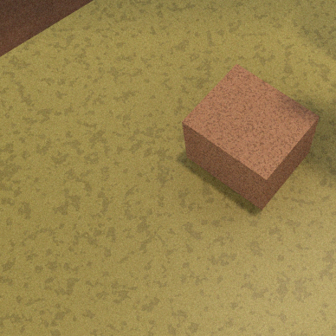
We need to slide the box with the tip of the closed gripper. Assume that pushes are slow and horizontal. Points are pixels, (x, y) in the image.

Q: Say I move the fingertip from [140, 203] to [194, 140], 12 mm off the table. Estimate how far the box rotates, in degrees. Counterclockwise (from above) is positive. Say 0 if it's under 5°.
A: -30
